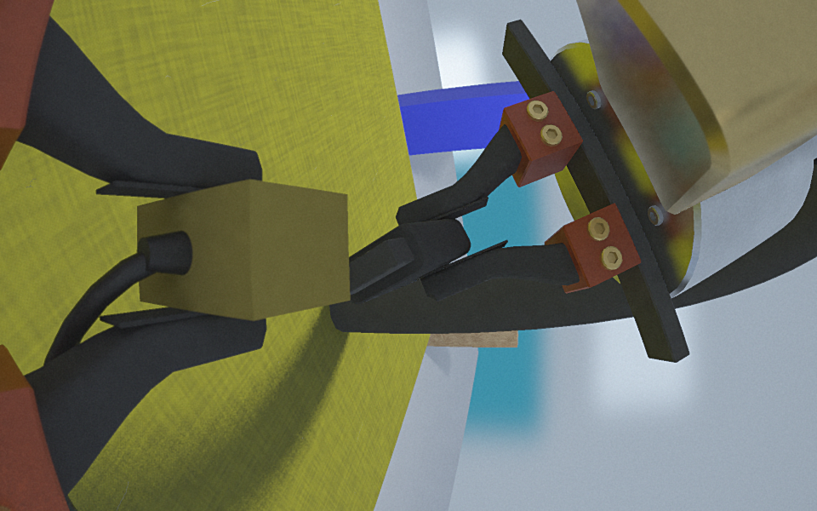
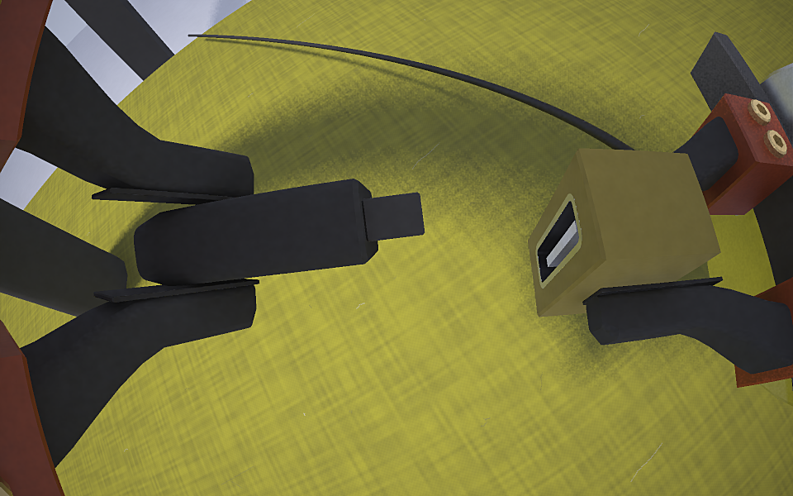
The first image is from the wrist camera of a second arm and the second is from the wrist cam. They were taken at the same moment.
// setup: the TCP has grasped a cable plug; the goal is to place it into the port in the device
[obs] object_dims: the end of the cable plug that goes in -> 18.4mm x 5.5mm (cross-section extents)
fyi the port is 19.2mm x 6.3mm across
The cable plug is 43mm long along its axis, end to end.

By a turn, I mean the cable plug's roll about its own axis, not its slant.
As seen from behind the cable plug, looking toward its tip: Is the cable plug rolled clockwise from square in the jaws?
Yes
